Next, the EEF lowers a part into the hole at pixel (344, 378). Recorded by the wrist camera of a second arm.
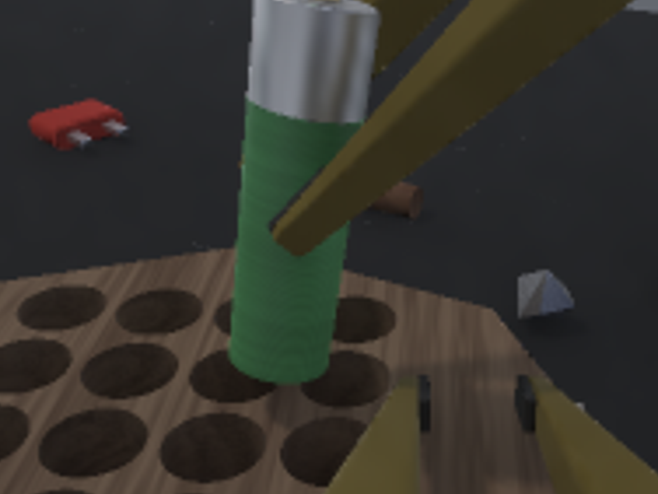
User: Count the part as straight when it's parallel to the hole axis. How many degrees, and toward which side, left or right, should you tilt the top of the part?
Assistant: 10 degrees, left
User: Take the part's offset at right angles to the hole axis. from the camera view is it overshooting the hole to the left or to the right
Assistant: to the left
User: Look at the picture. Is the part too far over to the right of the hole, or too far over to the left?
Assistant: left
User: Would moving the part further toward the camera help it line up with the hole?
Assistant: No
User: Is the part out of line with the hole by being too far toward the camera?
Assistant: Yes
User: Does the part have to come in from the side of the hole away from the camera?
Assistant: No
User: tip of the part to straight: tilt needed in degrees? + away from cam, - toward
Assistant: +6°
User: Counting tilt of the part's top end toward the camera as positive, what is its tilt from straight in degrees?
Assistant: -6°
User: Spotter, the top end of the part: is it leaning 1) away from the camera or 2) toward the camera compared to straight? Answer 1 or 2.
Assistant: 1
